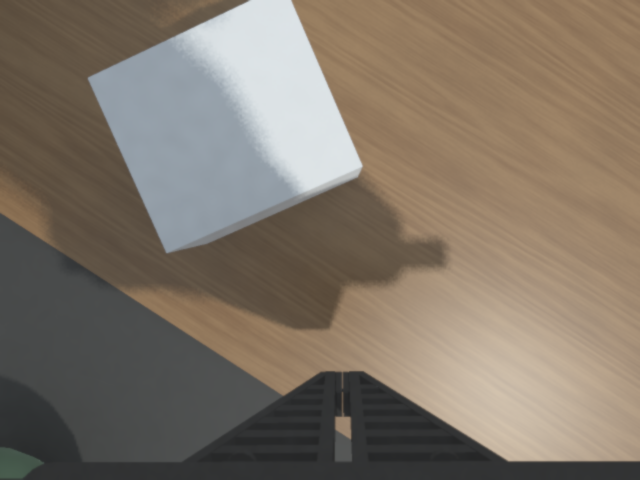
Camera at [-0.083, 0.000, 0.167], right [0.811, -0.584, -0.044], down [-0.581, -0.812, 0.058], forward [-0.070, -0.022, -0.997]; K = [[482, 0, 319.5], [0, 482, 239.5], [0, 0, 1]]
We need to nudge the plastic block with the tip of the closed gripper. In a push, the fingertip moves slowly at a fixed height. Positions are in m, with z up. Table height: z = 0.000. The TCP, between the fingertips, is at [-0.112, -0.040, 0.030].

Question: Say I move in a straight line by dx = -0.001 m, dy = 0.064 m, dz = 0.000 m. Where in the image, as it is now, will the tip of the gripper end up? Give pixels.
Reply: [209, 207]

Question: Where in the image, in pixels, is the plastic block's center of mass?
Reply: [239, 133]

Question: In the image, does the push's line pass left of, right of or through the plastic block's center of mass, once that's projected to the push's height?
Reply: Left of it

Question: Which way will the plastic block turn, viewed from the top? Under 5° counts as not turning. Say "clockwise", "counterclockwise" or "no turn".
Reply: clockwise

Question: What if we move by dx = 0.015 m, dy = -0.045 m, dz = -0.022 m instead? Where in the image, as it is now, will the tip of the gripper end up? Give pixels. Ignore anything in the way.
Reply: [456, 444]

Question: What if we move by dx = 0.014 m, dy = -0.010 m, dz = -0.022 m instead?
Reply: [392, 360]

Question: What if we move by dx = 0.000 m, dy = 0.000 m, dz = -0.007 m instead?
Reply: [342, 374]

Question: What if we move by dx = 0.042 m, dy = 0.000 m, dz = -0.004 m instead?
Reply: [457, 298]

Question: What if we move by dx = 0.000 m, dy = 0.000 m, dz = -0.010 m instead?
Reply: [341, 372]

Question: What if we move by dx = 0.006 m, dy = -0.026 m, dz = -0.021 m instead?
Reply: [403, 413]

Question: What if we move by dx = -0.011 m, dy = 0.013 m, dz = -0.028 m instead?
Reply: [294, 343]
